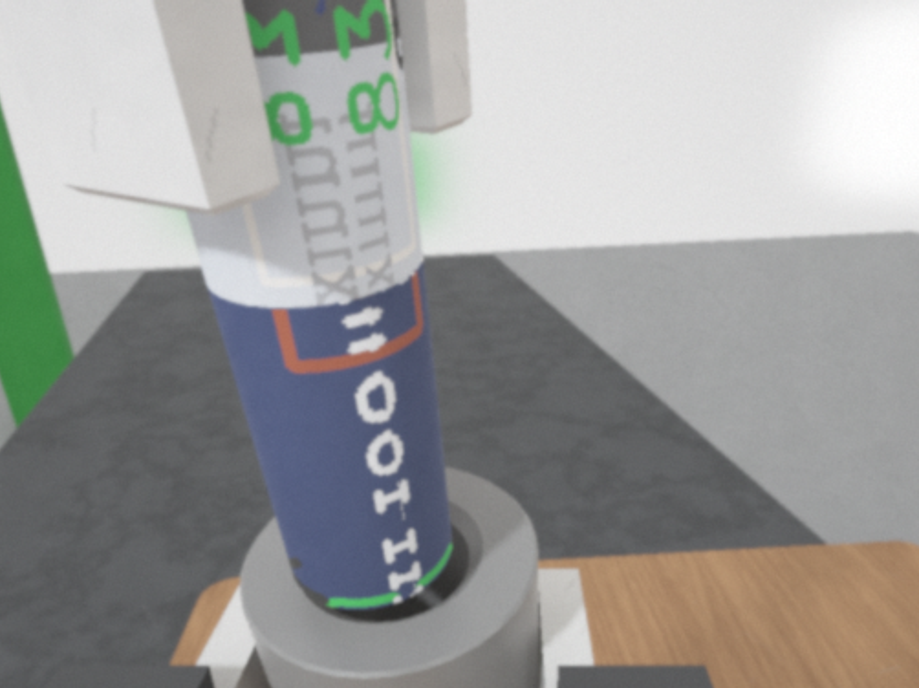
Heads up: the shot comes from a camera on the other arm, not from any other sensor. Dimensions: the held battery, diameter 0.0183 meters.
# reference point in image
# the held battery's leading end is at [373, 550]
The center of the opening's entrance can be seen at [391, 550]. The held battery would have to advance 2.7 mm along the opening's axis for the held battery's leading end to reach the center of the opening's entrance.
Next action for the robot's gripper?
Move the held battery 2.0 mm right and 2.1 mm away from the camera. Then push it straight in.

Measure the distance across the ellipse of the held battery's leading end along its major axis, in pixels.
163

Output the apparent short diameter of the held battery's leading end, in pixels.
109

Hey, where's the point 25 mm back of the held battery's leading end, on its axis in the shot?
[335, 357]

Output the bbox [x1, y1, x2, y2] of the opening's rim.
[311, 500, 468, 611]

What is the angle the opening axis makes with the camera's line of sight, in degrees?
47

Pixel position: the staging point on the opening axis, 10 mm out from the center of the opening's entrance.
[379, 486]

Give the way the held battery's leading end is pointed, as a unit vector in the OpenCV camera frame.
[0.03, 0.82, 0.58]

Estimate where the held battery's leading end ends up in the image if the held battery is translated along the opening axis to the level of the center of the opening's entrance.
[376, 566]
